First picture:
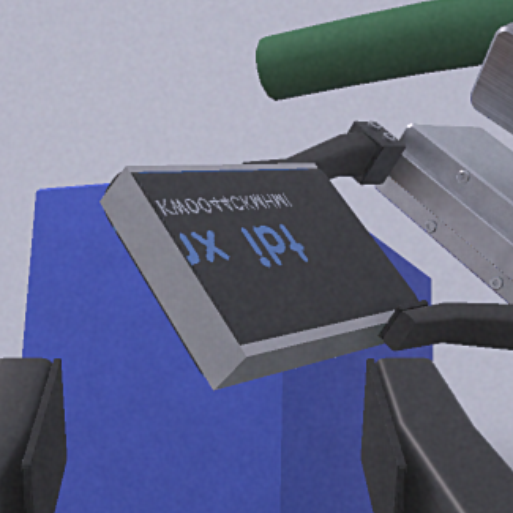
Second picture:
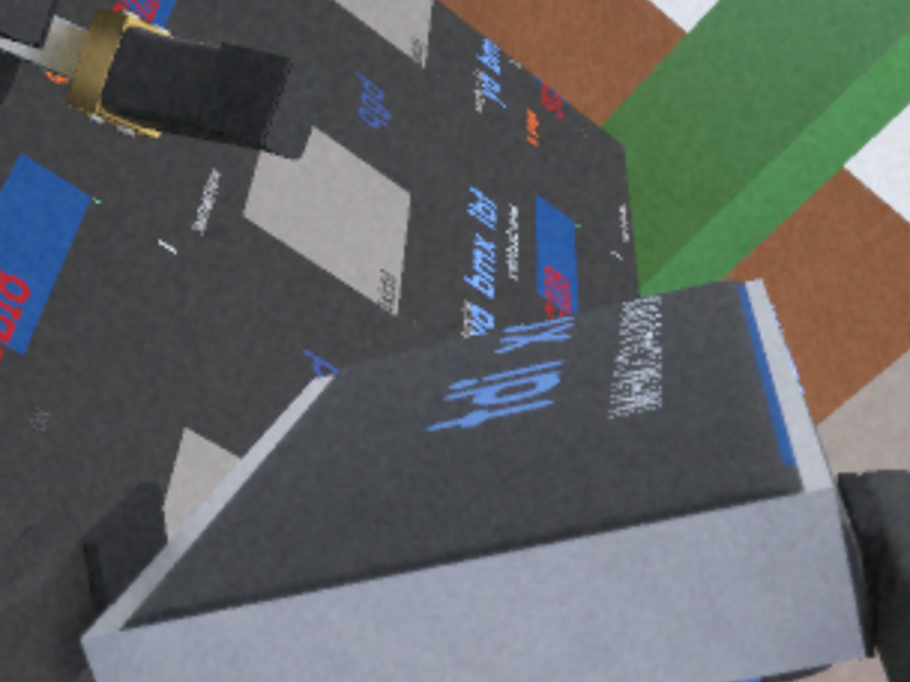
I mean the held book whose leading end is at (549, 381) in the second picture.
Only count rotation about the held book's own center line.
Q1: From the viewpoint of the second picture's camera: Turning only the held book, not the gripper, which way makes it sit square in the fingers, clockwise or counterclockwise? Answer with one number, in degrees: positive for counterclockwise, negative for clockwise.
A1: -11.6
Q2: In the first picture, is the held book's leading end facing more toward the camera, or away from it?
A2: Toward
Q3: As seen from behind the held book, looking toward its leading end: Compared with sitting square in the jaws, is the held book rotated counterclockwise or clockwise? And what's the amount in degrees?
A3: Counterclockwise, 11.6°
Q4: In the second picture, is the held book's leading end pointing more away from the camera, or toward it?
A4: Away
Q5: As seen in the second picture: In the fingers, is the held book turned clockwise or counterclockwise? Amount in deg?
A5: Counterclockwise, 11.6°
